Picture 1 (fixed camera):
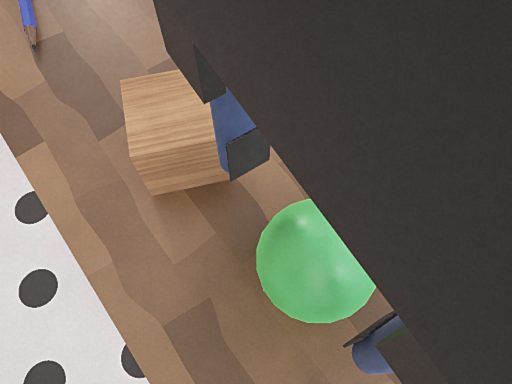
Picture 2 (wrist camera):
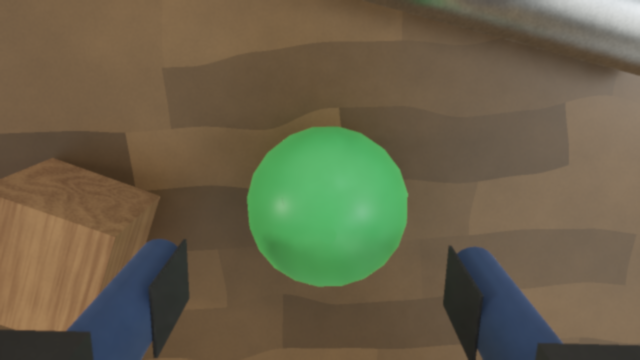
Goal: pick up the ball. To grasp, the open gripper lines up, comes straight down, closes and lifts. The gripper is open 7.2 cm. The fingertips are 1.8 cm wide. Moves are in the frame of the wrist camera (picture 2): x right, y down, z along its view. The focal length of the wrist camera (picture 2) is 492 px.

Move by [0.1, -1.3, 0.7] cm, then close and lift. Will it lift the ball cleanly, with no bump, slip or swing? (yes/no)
no

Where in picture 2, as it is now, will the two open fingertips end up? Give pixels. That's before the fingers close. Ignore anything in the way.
[196, 218] and [440, 224]
